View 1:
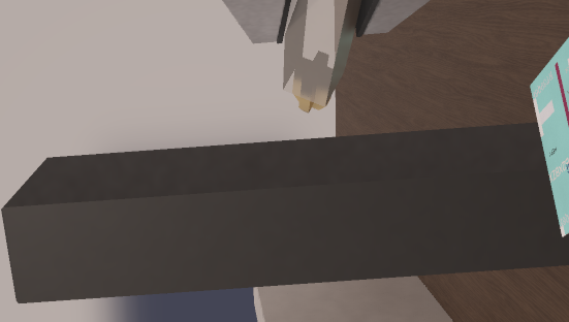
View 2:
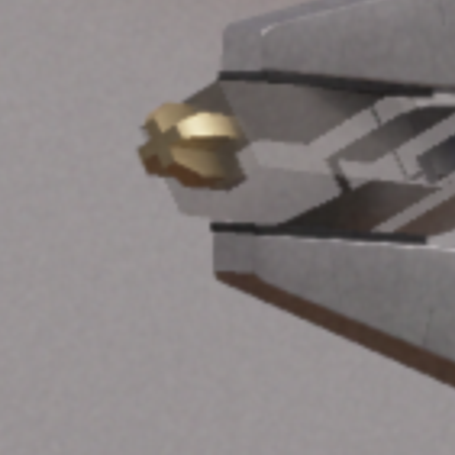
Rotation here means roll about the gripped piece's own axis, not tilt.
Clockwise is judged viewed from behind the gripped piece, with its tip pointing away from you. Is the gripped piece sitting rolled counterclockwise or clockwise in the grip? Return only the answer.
Clockwise
